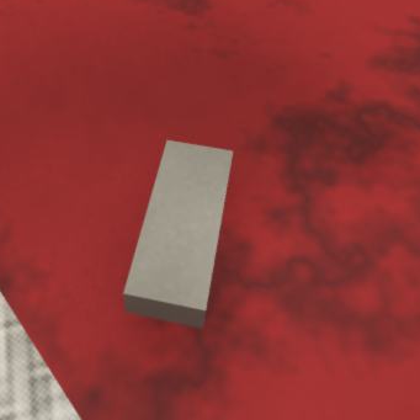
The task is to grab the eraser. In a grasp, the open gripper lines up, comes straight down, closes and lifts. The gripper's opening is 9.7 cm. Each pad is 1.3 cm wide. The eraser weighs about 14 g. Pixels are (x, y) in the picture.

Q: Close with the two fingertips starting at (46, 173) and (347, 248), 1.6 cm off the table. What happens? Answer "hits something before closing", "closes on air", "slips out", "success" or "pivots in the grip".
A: closes on air
